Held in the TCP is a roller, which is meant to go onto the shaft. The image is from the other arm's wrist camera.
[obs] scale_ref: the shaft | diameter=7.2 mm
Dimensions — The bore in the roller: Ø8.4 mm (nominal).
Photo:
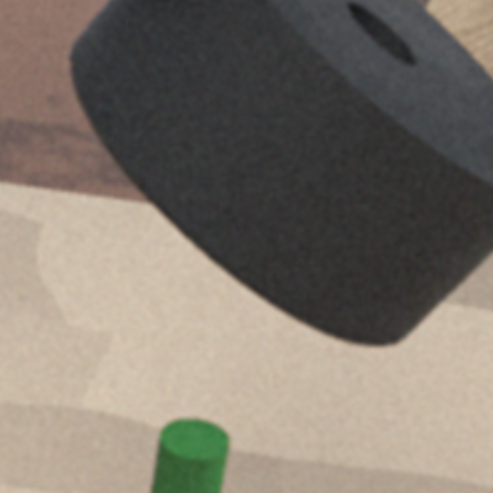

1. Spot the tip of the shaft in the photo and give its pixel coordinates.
(195, 438)

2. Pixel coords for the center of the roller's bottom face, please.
(237, 192)

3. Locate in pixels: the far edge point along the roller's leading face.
(236, 110)

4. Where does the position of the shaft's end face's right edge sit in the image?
(230, 443)

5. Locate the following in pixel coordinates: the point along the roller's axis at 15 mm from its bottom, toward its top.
(349, 69)

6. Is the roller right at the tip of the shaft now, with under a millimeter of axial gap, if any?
no

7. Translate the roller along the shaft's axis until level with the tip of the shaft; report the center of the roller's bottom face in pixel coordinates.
(195, 435)

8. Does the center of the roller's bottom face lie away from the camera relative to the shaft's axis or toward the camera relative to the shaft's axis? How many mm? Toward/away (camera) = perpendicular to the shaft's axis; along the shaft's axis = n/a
away, 0.6 mm

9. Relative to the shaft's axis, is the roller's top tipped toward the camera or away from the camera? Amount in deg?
away, 9 deg

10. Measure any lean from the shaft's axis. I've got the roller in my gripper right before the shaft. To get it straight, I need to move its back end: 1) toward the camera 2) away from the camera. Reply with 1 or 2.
1

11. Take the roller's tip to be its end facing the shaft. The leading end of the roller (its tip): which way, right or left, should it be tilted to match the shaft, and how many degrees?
Right, 32°

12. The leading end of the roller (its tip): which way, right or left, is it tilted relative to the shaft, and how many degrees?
Left, 32°
